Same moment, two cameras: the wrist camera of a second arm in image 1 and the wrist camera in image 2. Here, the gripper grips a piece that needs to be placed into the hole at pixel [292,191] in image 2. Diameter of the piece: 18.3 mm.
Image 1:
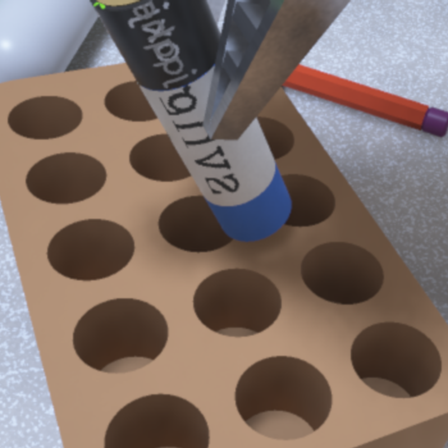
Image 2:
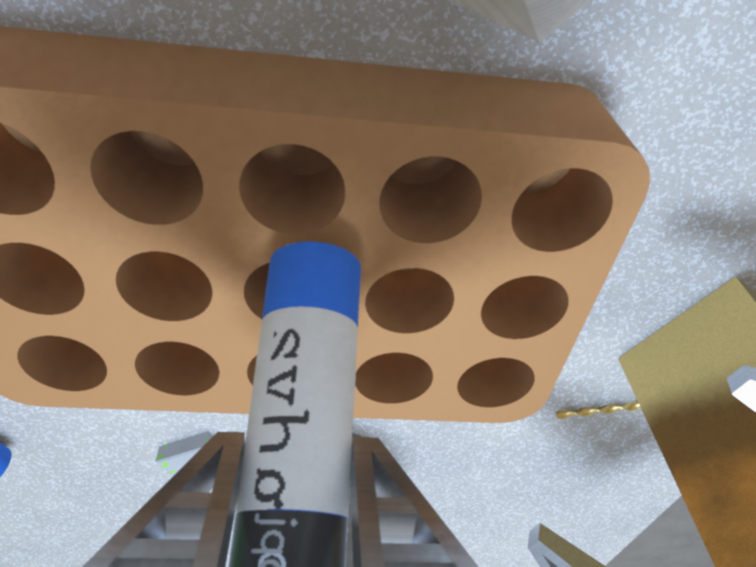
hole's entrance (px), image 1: (297, 199)
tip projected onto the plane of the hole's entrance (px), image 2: (316, 250)
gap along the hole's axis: 4.4 mm

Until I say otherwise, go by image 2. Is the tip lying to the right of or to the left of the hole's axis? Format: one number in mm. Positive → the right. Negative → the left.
+5.8

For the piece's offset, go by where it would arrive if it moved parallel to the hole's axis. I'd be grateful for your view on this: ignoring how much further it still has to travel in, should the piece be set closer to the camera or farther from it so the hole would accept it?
closer

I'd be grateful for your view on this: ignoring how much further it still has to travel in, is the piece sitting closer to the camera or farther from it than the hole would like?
farther
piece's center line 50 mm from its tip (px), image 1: (172, 46)
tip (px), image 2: (315, 264)
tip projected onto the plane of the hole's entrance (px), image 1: (255, 225)
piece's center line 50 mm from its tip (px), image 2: (290, 532)
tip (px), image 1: (256, 212)

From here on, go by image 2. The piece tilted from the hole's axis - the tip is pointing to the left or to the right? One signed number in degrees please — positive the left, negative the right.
-1

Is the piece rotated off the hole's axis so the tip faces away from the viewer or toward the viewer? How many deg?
toward, 21 deg

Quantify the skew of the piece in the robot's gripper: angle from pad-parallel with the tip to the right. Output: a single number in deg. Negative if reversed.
+1
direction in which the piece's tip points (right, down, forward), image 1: [0.26, 0.51, 0.82]
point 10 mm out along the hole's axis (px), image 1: (300, 169)
